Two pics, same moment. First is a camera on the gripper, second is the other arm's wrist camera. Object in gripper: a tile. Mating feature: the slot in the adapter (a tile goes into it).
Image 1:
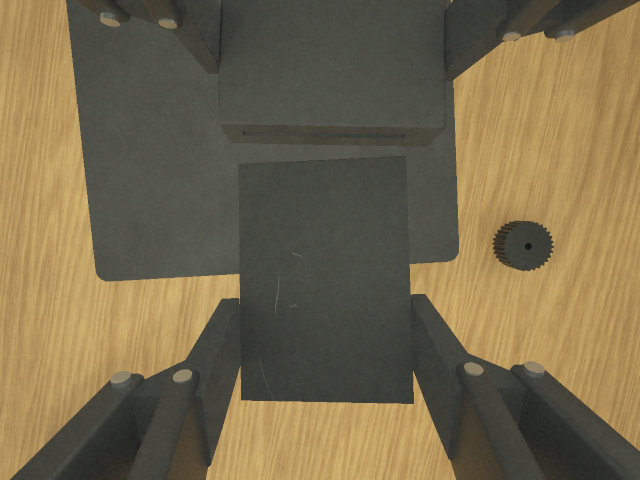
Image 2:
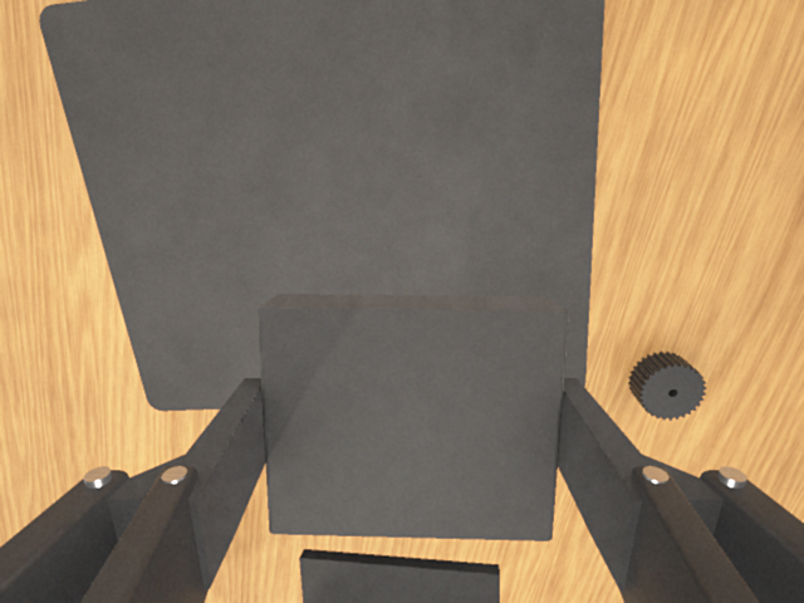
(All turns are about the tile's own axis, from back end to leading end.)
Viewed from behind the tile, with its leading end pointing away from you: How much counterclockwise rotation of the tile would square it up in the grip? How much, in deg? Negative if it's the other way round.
-6.7
